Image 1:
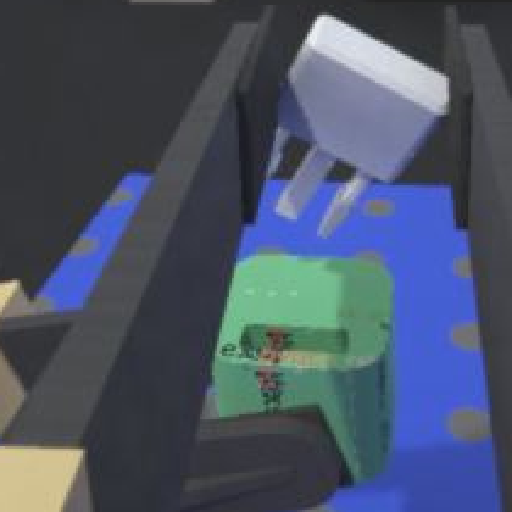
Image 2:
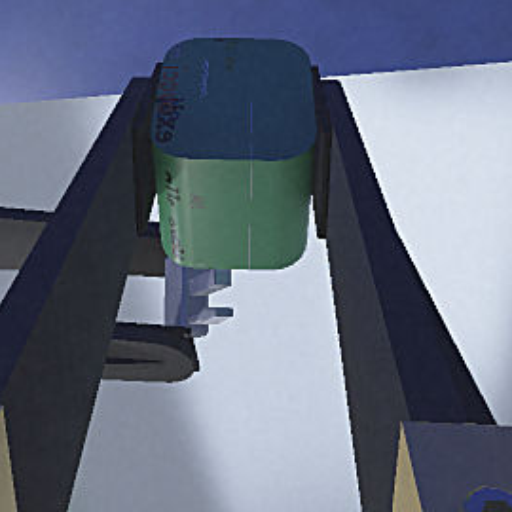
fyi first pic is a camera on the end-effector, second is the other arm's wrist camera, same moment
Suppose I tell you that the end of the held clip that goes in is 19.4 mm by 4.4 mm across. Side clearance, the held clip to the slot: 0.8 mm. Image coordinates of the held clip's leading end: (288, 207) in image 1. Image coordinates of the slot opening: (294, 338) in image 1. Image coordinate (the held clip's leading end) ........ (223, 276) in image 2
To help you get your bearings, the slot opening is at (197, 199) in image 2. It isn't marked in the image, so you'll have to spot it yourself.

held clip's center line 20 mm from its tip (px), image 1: (324, 153)
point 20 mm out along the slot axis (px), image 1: (286, 254)
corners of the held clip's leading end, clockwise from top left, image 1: (251, 176), (334, 220), (326, 239), (241, 195)
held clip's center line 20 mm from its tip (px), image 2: (200, 286)
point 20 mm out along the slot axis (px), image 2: (201, 258)
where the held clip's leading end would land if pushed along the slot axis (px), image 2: (221, 200)
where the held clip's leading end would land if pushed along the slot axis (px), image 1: (298, 318)
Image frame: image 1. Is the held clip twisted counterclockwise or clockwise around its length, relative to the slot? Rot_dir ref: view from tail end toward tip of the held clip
clockwise
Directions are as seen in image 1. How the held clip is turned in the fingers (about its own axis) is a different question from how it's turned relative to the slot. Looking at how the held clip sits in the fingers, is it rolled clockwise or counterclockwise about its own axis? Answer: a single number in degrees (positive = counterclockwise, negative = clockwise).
-17
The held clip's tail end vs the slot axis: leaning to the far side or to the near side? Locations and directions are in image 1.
near side
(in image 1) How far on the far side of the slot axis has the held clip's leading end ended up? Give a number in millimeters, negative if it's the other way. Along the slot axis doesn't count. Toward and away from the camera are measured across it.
4.9
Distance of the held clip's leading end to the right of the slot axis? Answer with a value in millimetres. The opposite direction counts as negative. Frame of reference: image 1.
1.1
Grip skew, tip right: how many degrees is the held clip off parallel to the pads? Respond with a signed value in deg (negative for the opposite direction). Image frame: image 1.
-22
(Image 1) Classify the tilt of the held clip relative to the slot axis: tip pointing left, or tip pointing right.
left
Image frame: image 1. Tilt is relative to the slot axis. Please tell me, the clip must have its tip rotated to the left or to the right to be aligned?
To the right.
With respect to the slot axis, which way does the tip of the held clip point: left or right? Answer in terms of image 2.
right
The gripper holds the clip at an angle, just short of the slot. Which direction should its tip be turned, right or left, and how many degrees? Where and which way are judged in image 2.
Left, 16 degrees
